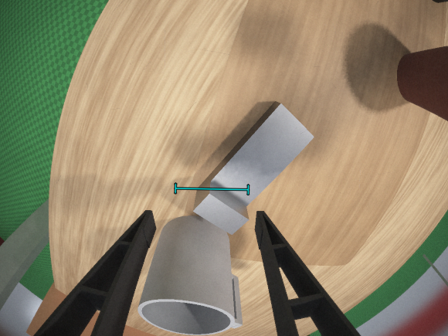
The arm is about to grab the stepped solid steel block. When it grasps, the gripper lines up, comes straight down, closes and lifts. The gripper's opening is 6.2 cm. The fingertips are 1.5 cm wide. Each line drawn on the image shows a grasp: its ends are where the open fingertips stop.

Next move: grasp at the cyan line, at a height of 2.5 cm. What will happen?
It slips out as the fingers close.
